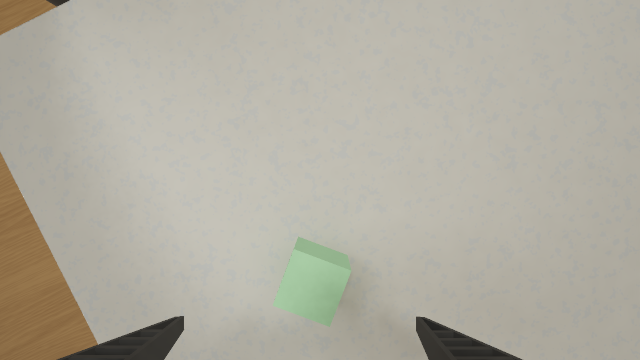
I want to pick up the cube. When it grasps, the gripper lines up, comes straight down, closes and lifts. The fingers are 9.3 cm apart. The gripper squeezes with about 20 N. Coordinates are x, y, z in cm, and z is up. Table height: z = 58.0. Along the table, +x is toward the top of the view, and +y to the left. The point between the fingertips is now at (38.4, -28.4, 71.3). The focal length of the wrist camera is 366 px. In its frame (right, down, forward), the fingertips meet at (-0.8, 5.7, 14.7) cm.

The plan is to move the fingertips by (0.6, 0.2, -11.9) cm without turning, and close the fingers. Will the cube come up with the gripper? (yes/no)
no

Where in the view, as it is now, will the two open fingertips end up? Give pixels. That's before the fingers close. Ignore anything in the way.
(243, 242) and (371, 242)

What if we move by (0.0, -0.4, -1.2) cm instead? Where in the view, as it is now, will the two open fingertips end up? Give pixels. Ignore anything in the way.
(203, 311) and (418, 311)

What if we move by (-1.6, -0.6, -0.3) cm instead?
(201, 357) and (428, 358)

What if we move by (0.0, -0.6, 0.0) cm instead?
(198, 323) and (430, 323)

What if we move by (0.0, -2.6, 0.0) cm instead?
(247, 323) and (480, 323)

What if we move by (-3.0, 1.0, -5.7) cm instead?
(206, 330) and (372, 330)

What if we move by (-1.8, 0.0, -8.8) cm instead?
(236, 290) and (381, 290)

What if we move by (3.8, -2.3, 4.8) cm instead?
(200, 263) and (552, 263)
